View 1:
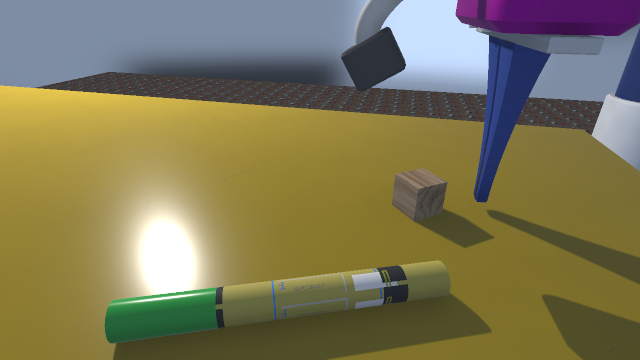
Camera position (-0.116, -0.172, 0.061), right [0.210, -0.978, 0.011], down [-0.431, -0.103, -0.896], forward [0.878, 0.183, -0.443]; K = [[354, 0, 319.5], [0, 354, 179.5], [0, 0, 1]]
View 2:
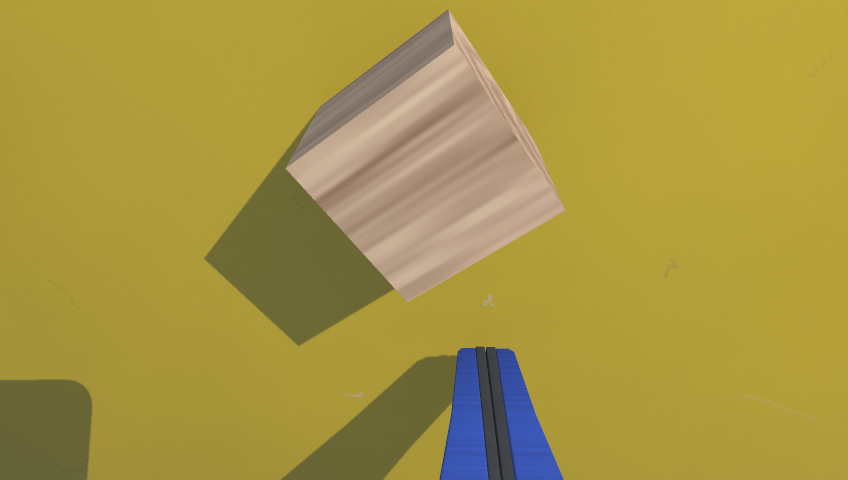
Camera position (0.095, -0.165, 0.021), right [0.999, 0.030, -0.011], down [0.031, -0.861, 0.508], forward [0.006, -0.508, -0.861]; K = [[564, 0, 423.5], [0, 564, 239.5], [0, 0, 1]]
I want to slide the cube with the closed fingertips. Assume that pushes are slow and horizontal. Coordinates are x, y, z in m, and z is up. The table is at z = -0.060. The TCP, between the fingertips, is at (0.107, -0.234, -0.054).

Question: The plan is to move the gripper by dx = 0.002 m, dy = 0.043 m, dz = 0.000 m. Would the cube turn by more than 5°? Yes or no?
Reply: Yes

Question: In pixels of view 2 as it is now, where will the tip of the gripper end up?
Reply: (527, 126)

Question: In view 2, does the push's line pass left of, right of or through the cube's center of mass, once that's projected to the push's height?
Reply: Right of it

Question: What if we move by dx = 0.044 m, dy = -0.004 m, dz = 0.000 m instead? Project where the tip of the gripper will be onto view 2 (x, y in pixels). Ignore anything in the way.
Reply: (724, 383)
